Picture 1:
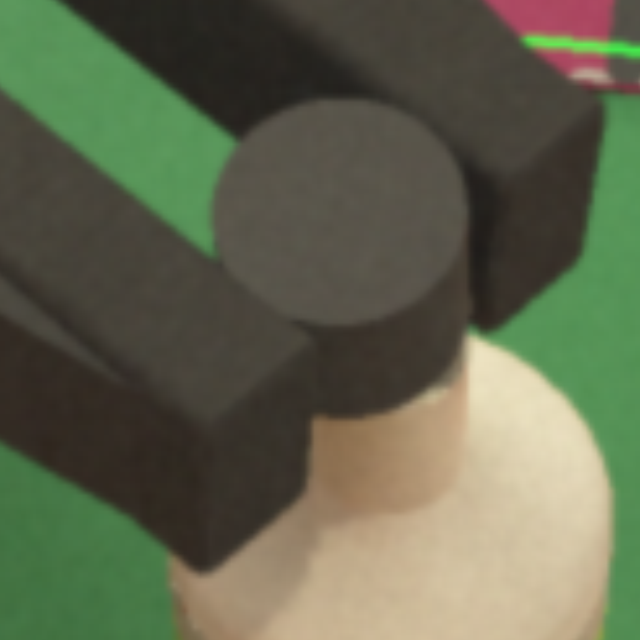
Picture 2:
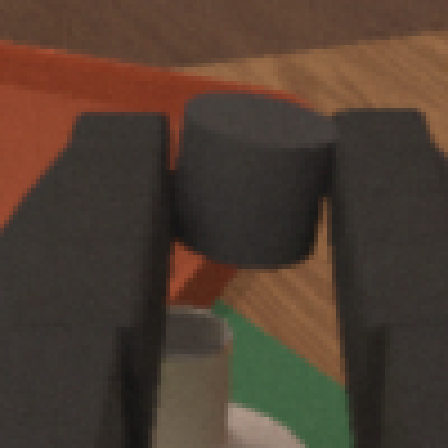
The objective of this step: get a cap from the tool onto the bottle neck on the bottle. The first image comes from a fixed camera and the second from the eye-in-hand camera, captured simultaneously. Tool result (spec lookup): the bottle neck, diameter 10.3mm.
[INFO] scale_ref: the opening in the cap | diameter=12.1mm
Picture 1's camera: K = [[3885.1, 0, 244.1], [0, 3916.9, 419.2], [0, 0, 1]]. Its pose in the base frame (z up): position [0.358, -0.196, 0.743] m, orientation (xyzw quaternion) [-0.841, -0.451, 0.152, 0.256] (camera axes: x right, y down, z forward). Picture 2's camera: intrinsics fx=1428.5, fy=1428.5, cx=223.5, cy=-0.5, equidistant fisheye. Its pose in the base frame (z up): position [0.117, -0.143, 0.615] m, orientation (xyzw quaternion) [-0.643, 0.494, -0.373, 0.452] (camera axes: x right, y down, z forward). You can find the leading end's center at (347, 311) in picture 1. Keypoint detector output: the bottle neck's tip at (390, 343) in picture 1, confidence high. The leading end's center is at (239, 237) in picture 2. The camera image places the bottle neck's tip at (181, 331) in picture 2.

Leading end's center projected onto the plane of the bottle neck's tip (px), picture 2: (236, 326)
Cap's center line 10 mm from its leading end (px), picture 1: (340, 232)

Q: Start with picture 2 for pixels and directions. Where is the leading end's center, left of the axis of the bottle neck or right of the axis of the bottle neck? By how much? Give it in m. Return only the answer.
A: 0.0055 m right

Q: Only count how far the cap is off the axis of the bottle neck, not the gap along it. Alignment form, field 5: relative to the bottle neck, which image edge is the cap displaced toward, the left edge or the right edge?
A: Right edge

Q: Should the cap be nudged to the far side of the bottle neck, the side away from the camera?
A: No
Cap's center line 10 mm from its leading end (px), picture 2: (257, 144)
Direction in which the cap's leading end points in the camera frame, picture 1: [0.06, 0.44, 0.90]
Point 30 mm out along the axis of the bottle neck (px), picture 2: (188, 54)

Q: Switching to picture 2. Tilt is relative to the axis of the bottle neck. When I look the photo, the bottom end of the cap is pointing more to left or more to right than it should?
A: left
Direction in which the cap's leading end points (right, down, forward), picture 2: [-0.17, 0.96, 0.24]
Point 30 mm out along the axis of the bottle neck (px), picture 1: (393, 41)
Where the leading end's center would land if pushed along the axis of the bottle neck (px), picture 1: (347, 407)
